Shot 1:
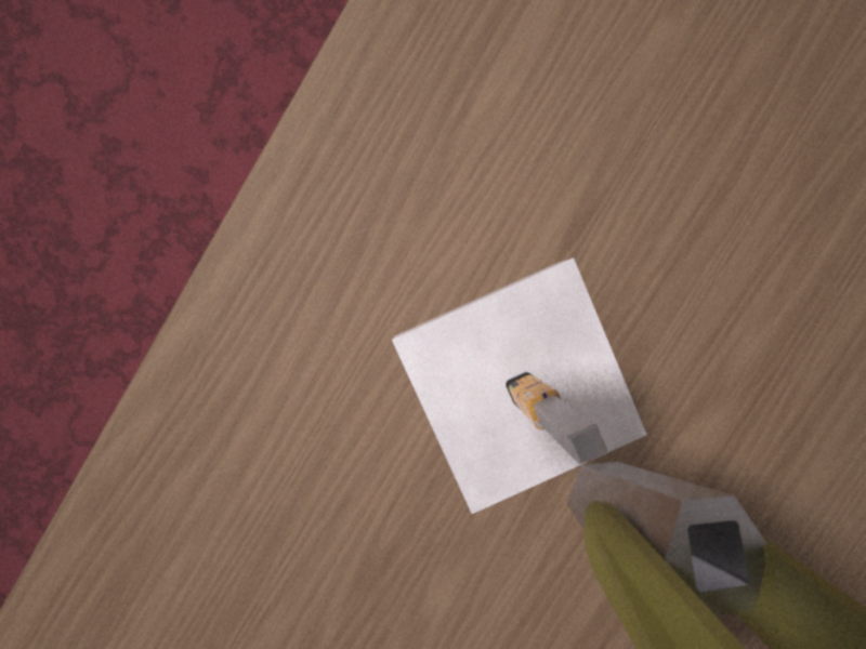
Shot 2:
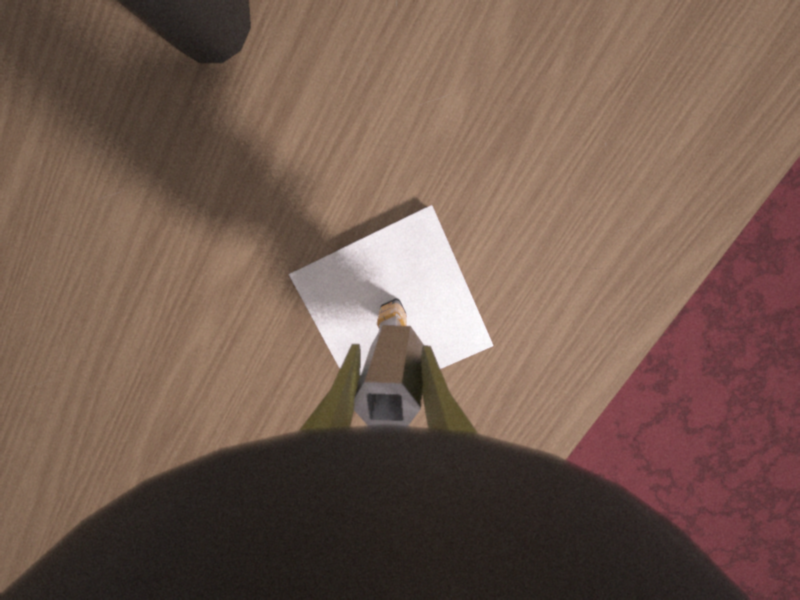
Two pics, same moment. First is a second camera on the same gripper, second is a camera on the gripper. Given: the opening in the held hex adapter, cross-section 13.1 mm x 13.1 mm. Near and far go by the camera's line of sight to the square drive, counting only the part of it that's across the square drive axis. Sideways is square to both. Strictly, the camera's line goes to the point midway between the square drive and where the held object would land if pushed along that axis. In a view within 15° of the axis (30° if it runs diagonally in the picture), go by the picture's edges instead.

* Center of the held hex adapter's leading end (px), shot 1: (603, 500)
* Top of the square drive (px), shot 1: (588, 444)
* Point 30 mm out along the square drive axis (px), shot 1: (634, 484)
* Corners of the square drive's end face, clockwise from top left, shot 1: (570, 438), (595, 426), (606, 451), (581, 462)
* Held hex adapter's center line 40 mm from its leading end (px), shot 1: (715, 553)
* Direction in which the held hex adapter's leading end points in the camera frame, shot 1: [-0.14, 0.19, 0.97]
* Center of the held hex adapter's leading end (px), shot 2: (397, 345)
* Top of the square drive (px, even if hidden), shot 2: (390, 350)
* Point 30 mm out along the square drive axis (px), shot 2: (388, 373)
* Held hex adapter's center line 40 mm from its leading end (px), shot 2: (385, 405)
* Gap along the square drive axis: 21.0 mm
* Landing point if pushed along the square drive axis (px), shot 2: (398, 332)
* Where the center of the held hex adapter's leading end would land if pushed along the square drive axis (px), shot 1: (576, 470)
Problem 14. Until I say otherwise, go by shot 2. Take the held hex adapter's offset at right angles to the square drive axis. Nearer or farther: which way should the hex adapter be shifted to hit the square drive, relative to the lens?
Farther
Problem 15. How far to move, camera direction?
10.3 mm away from the camera.
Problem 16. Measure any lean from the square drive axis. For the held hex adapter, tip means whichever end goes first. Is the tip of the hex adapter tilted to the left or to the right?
The tip is tilted to the right.
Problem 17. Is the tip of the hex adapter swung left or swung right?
It's swung right.
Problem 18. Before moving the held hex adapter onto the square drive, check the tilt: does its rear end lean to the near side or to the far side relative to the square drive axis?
Far side
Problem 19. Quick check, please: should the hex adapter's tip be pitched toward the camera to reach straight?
No
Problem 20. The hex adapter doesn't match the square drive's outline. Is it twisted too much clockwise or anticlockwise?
clockwise
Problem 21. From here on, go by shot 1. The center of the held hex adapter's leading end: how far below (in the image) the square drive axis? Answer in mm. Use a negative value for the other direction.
10.3
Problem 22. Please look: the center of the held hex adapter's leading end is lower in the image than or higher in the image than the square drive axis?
Lower
